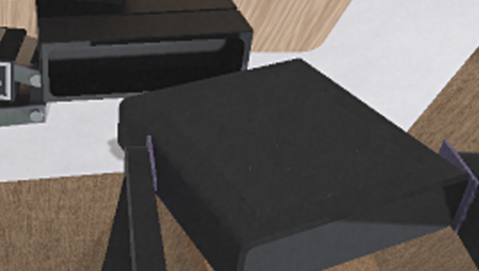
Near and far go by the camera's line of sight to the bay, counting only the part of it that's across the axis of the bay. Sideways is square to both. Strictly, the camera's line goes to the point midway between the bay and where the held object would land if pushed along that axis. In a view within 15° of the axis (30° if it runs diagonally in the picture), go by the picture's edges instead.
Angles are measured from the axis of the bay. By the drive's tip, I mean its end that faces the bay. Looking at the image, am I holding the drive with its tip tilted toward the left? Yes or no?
Yes
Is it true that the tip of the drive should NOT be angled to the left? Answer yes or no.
yes
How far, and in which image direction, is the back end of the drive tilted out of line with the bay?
15° to the right
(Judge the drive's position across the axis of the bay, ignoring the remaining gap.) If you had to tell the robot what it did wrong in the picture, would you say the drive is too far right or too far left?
I'd say it's too far right.
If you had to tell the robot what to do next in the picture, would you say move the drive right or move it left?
I'd say move it left.
